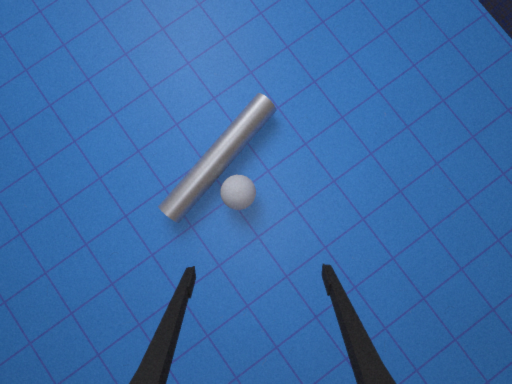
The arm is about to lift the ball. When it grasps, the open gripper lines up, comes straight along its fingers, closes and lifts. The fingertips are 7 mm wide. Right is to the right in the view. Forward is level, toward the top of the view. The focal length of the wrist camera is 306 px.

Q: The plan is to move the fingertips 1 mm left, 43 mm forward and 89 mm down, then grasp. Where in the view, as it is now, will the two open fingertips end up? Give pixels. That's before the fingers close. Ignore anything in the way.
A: (217, 199) and (296, 198)

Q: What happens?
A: The fingers miss it, and close on air.

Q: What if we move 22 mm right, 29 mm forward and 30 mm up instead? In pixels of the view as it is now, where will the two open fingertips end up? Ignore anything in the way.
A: (235, 212) and (388, 209)

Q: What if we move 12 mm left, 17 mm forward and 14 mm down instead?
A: (180, 236) and (294, 234)

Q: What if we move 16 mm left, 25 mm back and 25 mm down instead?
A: (175, 309) and (286, 307)

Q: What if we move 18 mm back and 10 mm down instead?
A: (198, 303) and (318, 301)
